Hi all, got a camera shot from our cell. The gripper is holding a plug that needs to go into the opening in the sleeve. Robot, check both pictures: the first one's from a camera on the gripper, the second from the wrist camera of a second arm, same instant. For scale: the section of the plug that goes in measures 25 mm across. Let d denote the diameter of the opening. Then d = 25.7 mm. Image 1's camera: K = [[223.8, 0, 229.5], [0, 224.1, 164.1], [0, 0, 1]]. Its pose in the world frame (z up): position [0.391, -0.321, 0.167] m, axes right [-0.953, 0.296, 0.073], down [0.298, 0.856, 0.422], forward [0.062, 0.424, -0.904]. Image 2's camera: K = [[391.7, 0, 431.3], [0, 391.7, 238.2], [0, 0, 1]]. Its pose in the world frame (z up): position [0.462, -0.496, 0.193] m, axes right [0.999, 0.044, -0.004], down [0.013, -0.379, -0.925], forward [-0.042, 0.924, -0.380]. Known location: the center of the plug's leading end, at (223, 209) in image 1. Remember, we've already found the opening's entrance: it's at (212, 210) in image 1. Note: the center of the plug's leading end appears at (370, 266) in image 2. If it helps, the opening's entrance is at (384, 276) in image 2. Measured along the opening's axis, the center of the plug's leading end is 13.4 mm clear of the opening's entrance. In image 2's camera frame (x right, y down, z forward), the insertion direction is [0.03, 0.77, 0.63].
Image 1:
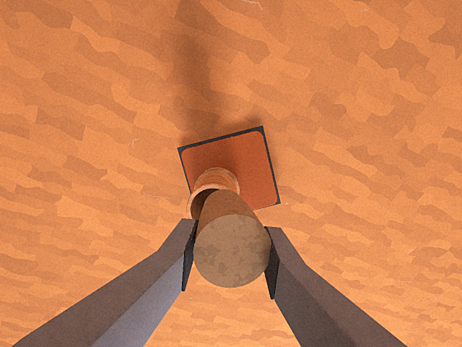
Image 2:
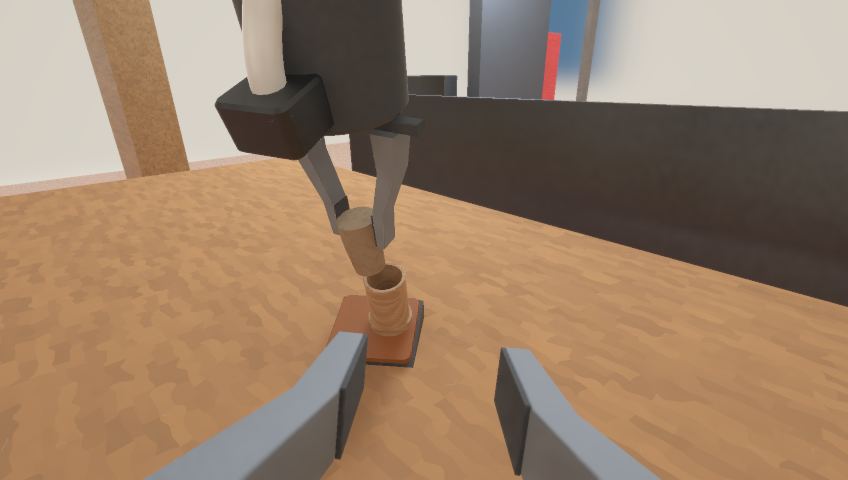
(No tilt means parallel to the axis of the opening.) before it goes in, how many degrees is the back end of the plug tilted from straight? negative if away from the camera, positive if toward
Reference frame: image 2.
-4°
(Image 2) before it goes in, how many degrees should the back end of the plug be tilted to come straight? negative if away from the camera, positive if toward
+4°
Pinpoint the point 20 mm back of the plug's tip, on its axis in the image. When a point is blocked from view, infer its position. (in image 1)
(227, 226)
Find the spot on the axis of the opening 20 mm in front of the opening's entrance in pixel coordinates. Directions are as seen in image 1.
(209, 224)
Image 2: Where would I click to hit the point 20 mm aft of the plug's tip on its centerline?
(363, 243)
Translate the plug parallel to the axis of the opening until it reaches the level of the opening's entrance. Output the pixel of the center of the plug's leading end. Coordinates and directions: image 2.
(372, 279)
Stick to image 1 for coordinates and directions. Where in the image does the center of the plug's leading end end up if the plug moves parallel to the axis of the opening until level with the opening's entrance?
(224, 201)
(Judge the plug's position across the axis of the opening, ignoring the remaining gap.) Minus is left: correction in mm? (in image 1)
-6 mm
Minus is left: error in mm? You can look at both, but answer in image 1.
6 mm
